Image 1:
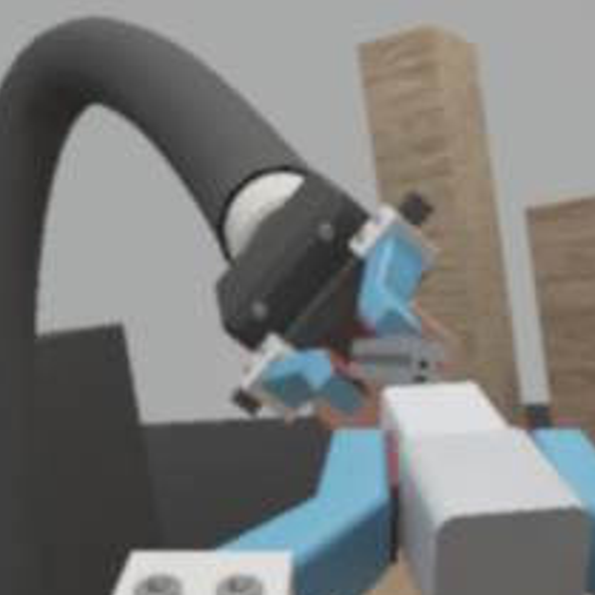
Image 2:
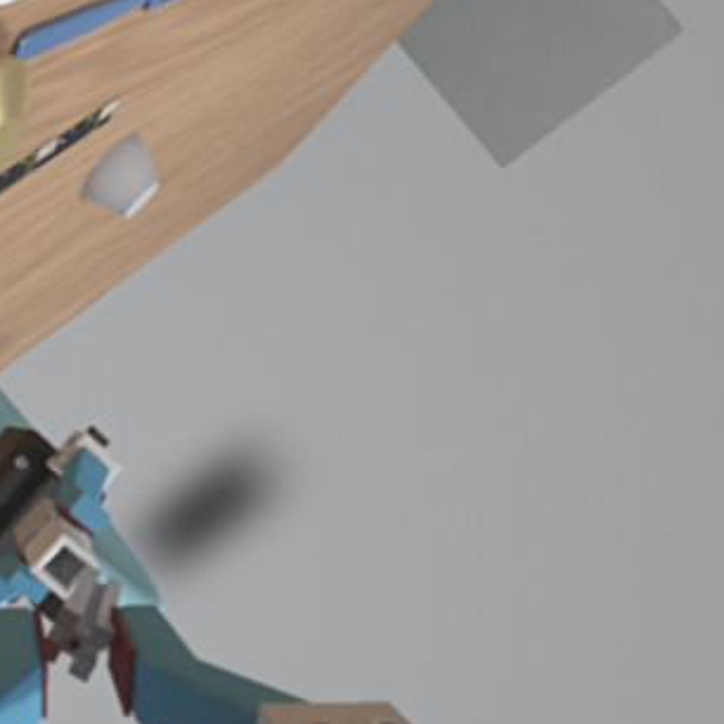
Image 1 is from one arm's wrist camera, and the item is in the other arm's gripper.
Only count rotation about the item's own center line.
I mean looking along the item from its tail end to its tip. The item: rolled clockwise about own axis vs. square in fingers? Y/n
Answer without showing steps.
Yes

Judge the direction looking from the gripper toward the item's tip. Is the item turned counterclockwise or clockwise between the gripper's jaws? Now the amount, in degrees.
29° clockwise

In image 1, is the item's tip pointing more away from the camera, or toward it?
Toward

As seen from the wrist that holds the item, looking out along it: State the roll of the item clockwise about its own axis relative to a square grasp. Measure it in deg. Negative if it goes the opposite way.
29
